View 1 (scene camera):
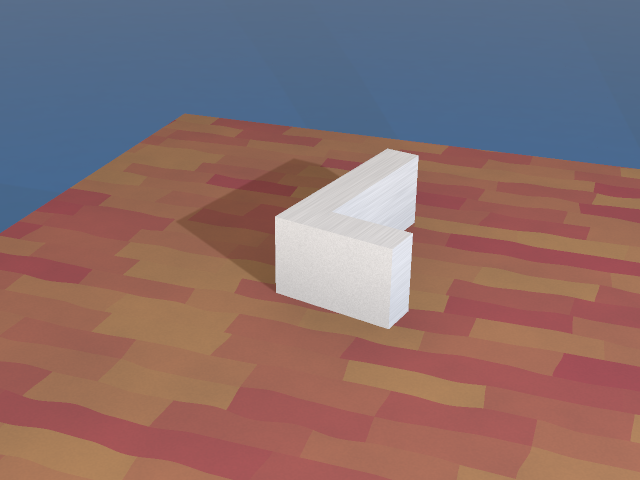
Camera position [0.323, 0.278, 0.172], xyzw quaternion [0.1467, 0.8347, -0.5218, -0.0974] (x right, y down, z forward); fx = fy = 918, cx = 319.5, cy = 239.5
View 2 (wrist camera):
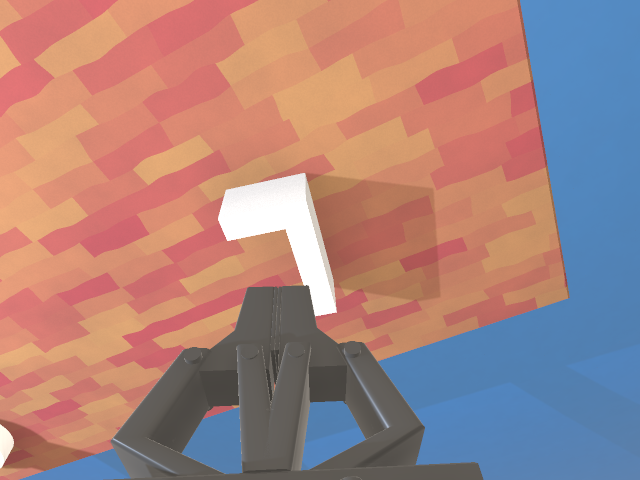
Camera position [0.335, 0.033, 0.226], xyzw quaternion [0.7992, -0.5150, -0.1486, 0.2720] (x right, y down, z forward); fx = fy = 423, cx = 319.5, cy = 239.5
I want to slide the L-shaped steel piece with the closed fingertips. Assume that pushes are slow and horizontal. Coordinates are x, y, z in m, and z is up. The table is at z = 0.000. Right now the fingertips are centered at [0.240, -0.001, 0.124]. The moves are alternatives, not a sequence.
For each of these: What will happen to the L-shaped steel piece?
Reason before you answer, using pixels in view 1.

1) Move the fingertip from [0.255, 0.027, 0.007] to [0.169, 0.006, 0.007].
Center of mass: [353, 232]
Path: [245, 346] to [448, 277]
Looking along the push, its line passes 0.037 m right of the center of mass.
Pushing on the right turns it counterclockwise.
Answer: It slides, and turns counterclockwise by about 35° (seen from above).

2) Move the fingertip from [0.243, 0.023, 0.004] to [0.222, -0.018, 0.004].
Center of mass: [353, 232]
Path: [278, 341] to [296, 278]
Looking along the push, its line passes 0.020 m left of the center of mass.
Pushing on the left turns it clockwise.
Answer: It slides, and turns clockwise by about 10° (seen from above).
